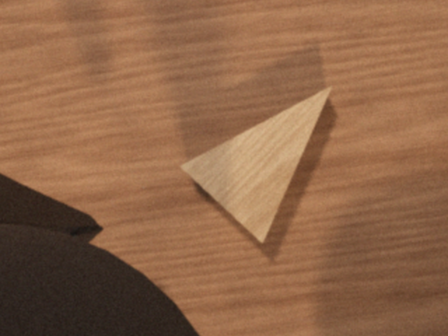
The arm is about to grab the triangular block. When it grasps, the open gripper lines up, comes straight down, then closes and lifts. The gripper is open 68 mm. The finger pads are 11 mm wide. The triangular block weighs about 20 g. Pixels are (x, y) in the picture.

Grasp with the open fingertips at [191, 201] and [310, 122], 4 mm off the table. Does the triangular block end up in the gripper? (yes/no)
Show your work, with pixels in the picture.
Way in: a finger hits the triangular block at [316, 121].
Answer: no
